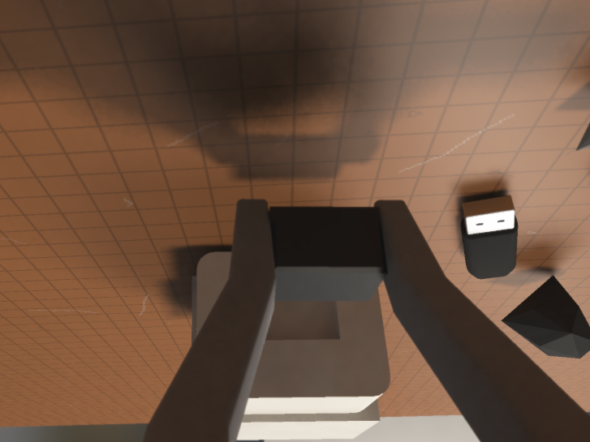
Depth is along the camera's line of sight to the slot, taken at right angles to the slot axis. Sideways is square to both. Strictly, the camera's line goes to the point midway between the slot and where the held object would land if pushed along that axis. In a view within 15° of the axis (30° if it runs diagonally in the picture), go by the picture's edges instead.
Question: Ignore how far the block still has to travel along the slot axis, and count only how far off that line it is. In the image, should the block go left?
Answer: Yes
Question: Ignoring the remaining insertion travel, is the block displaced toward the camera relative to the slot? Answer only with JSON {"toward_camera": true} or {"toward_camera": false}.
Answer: {"toward_camera": true}
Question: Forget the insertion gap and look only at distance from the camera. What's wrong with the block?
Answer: Too close to the camera.
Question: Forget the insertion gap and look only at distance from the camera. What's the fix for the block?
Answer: Move it away from the camera.
